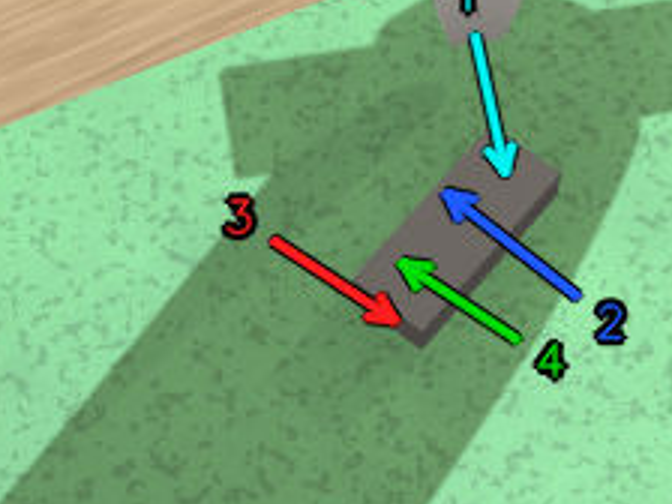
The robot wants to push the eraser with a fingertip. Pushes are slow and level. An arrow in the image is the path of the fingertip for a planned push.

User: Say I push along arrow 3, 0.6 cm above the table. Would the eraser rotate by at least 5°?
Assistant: Yes.
